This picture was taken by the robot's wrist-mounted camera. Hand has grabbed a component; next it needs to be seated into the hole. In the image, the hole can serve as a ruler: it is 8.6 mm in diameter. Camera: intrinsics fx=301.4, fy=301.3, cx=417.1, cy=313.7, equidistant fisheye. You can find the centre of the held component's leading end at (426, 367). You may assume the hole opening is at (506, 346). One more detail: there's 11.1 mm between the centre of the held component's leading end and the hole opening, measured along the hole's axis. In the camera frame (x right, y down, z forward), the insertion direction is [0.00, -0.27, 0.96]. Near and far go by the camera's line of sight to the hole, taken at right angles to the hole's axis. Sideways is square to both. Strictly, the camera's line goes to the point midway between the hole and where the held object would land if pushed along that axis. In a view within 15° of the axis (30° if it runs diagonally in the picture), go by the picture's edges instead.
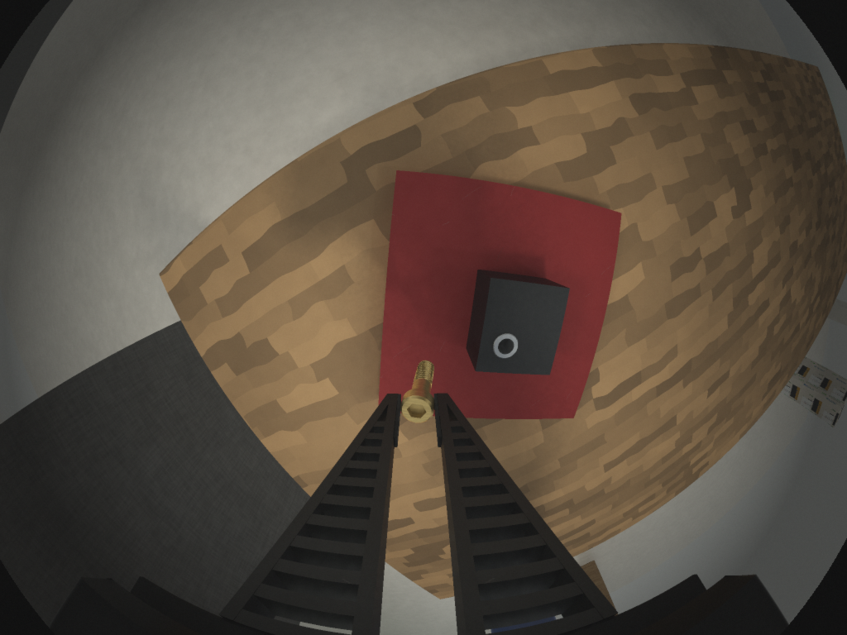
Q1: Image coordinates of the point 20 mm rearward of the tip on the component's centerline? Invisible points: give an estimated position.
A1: (421, 389)

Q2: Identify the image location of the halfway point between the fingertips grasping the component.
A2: (417, 398)

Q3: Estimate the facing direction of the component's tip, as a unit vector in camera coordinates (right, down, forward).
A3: [0.12, -0.29, 0.95]

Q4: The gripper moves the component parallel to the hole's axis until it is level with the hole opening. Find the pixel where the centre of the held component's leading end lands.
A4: (425, 357)

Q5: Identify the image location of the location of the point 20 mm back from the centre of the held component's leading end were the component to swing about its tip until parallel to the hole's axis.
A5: (427, 388)

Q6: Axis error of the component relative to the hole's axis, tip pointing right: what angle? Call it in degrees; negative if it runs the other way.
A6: 7
